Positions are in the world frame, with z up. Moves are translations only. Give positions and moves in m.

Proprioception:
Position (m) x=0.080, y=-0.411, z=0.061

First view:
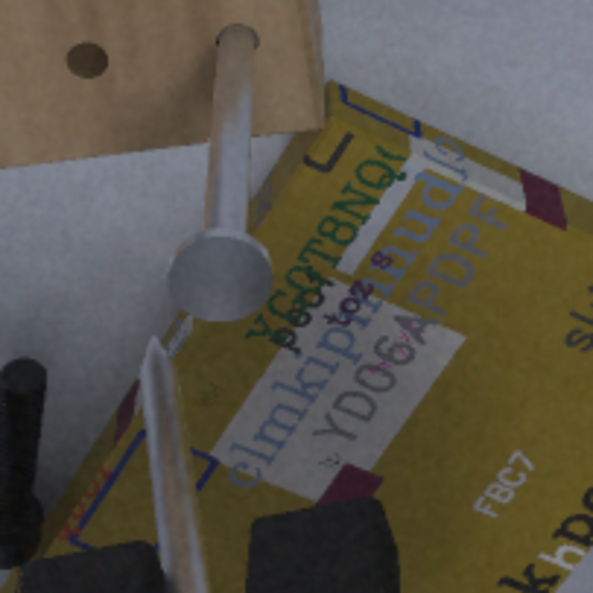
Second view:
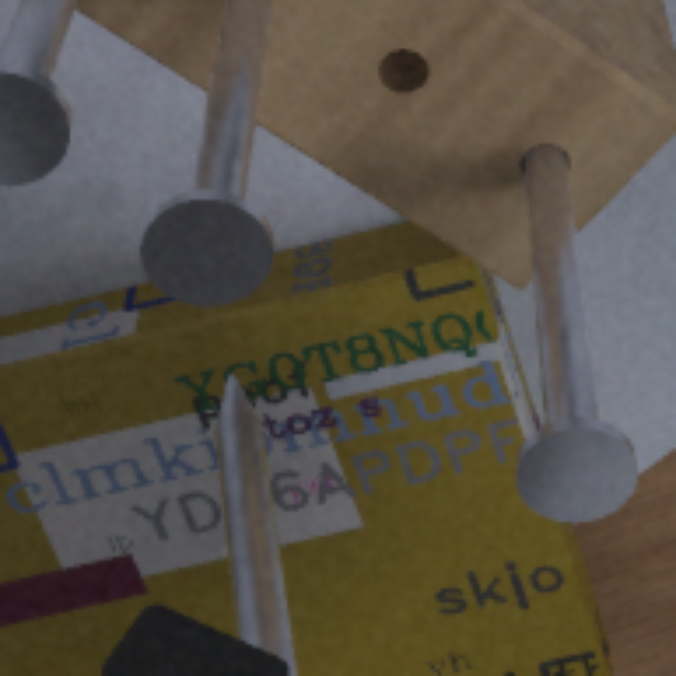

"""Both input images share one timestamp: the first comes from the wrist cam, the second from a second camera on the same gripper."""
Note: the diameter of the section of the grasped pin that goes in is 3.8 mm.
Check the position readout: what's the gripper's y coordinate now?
-0.411 m
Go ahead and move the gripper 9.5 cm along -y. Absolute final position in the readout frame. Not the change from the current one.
x=0.080, y=-0.506, z=0.061
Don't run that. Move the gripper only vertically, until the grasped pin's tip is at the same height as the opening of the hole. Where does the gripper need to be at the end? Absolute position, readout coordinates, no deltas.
x=0.080, y=-0.411, z=0.051
